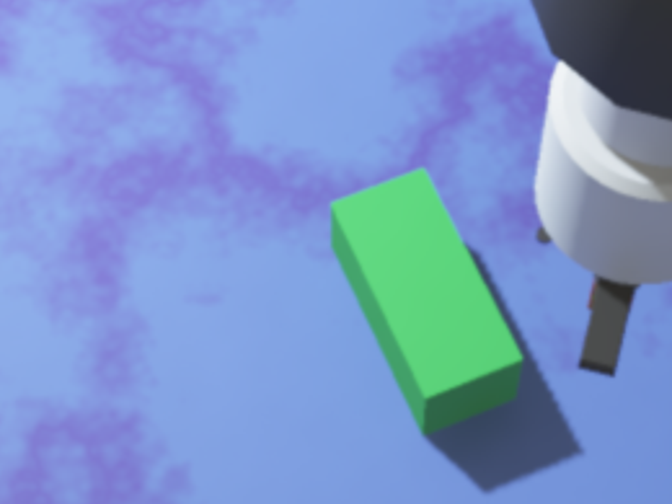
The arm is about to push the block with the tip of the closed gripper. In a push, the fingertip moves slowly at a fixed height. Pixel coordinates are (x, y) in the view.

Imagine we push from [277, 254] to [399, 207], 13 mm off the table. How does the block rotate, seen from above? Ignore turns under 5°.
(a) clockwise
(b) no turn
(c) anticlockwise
a
